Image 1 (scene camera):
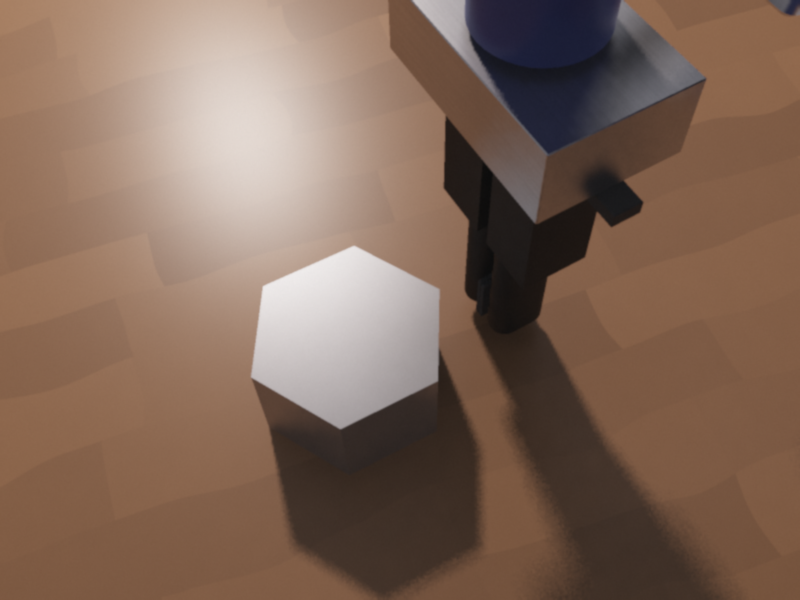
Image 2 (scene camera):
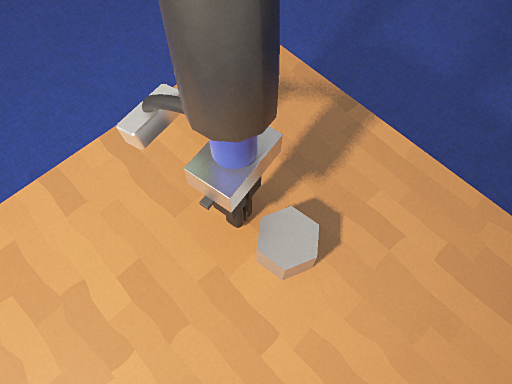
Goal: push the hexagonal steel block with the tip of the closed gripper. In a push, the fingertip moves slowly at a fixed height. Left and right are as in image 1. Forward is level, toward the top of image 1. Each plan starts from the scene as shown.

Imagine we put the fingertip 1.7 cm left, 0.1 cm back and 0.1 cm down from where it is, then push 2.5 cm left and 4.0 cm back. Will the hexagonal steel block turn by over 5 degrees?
Yes.

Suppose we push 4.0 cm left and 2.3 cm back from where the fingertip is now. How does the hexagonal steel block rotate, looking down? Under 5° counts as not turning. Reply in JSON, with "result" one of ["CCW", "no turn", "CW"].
{"result": "no turn"}

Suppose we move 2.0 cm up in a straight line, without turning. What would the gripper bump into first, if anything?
Nothing

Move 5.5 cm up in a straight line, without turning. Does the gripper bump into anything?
No.

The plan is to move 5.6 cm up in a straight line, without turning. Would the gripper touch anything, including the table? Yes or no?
No

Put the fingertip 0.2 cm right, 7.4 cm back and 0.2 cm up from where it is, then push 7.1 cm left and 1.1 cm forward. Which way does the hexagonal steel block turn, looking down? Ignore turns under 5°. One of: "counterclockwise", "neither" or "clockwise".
clockwise

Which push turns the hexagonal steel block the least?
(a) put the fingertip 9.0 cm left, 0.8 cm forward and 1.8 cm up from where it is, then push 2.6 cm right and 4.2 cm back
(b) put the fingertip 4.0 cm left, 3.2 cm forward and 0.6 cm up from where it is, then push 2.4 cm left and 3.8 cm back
(a)
